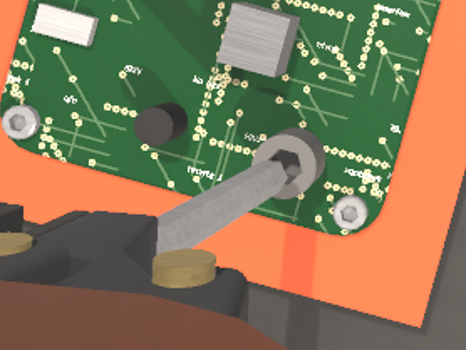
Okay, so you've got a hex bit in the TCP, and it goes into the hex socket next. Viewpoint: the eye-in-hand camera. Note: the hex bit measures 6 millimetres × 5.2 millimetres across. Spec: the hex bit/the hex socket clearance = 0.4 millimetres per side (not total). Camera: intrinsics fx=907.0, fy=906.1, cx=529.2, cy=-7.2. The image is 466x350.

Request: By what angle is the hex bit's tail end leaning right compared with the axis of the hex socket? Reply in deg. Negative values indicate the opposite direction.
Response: -6.3
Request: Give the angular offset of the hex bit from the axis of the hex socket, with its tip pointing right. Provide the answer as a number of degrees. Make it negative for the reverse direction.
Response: 6.3
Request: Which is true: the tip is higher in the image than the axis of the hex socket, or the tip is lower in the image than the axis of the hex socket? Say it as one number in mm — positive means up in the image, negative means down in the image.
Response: 0.1
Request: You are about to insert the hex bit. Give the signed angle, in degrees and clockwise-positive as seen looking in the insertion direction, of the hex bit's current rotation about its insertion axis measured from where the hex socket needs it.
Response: -12.2°
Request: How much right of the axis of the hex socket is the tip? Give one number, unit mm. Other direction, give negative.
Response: 0.0
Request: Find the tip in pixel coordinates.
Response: (271, 175)
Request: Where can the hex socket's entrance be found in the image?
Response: (284, 166)
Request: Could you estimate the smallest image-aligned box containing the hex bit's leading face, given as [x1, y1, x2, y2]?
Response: [255, 160, 287, 191]
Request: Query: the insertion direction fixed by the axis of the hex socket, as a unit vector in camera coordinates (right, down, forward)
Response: [-0.02, 0.00, 1.00]
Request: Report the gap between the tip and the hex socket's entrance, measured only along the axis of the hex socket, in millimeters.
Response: 8.4 mm
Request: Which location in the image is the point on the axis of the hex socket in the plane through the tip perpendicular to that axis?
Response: (271, 176)
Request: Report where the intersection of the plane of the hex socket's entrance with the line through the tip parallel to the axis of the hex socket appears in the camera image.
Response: (284, 166)
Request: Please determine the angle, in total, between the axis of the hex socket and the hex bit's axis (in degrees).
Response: 6.4°
